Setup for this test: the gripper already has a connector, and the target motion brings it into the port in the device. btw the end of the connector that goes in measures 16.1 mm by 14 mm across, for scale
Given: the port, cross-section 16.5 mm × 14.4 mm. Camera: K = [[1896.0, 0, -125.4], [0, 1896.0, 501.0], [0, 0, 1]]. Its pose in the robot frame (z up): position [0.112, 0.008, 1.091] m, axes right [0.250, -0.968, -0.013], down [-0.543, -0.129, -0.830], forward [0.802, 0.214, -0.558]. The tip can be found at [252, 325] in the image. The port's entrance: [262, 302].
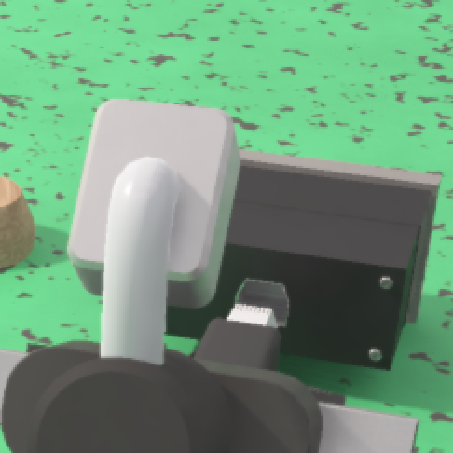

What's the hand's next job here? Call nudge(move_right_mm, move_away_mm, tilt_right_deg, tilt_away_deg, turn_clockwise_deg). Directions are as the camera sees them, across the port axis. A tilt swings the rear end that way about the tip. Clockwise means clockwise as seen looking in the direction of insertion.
nudge(0.0, 0.1, 0, 0, 0)
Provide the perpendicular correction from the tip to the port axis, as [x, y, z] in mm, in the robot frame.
[0.0, 0.0, -0.1]
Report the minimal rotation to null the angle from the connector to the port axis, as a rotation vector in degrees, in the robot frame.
[0, 0, 0]
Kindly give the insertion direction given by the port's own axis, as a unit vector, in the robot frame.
[0.99, -0.10, 0.00]
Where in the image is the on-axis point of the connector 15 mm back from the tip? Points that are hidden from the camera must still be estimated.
[243, 347]
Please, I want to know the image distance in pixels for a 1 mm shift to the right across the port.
3.1
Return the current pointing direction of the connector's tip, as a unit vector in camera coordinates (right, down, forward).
[0.35, -0.53, 0.77]
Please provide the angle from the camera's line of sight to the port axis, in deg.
28
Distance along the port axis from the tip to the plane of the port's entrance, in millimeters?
17 mm
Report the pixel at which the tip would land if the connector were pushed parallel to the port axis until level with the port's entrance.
[262, 302]
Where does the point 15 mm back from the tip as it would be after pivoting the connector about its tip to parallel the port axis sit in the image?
[243, 347]
